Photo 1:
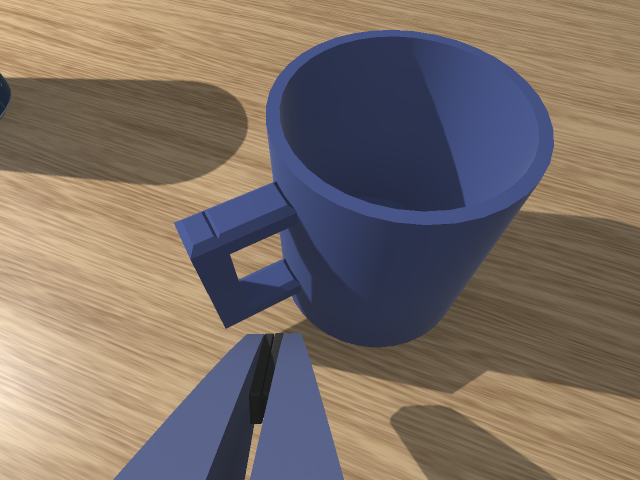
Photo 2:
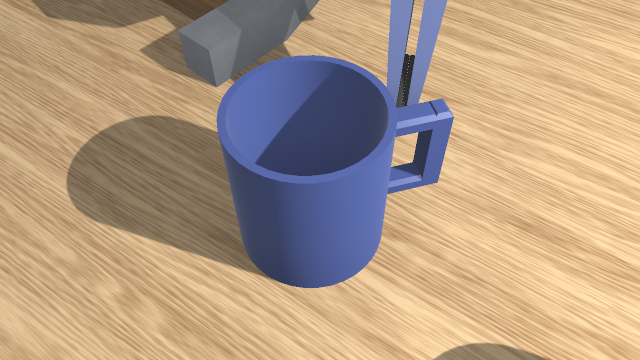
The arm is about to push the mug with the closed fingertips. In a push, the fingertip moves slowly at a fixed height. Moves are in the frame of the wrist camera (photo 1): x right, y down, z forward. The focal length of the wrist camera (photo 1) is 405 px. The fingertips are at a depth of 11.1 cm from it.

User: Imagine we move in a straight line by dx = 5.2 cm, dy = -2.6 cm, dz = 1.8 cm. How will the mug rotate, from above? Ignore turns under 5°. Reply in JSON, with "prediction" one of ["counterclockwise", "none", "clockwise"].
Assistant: {"prediction": "counterclockwise"}

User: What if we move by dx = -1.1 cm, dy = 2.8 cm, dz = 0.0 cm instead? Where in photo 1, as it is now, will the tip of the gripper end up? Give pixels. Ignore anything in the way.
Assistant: (233, 446)

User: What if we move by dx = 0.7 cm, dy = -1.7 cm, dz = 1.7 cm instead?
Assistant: (303, 275)

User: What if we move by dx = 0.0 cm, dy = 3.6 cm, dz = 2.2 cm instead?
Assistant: (282, 435)

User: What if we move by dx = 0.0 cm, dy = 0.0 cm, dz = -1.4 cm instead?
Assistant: (268, 357)

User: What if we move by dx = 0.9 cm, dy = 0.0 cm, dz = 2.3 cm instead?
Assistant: (309, 326)

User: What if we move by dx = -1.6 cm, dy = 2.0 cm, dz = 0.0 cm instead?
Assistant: (216, 418)

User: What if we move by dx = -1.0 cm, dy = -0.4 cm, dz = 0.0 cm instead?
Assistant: (238, 331)
